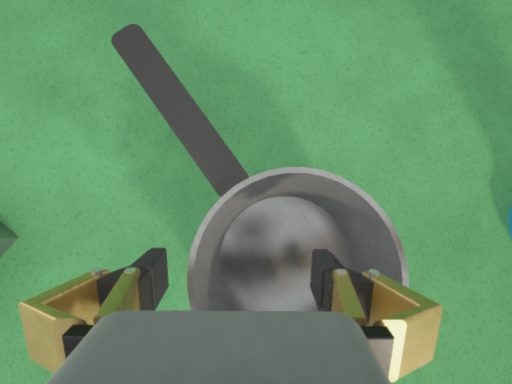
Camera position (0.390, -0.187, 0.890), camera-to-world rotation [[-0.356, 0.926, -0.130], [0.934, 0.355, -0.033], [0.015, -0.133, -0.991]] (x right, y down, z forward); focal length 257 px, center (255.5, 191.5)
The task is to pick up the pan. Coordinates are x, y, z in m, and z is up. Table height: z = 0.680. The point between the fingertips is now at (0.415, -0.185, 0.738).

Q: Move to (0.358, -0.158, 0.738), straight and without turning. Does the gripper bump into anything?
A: Yes.

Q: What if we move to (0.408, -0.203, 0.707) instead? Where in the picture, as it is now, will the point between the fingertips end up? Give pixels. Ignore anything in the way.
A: (221, 243)

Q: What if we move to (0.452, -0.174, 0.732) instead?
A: (234, 335)
